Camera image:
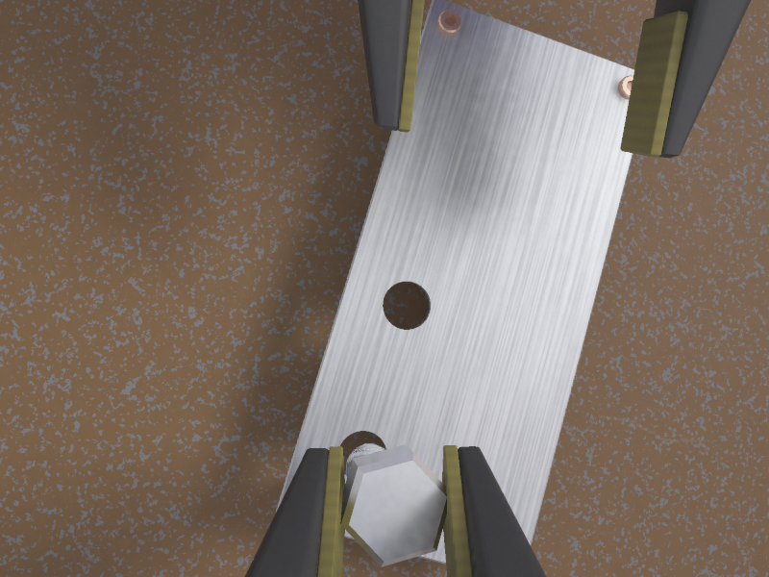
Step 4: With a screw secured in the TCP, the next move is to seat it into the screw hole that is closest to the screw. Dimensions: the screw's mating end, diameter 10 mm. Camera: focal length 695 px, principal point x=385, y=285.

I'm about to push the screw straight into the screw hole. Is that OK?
Yes. It's lined up and straight, so guide it straight in.
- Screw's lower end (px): x=368, y=467
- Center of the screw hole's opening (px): x=362, y=456
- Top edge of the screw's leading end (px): x=368, y=443
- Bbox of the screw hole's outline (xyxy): [337, 431, 387, 481]
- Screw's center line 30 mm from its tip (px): x=391, y=499
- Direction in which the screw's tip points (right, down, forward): [-0.14, 0.08, 0.99]
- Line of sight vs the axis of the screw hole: 11°

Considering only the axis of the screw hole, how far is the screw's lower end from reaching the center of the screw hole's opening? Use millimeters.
Unclear from nearly end-on: probably 6 to 23 mm. A side view would help.
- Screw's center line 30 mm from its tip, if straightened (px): x=390, y=500
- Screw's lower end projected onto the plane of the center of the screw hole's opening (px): x=362, y=457
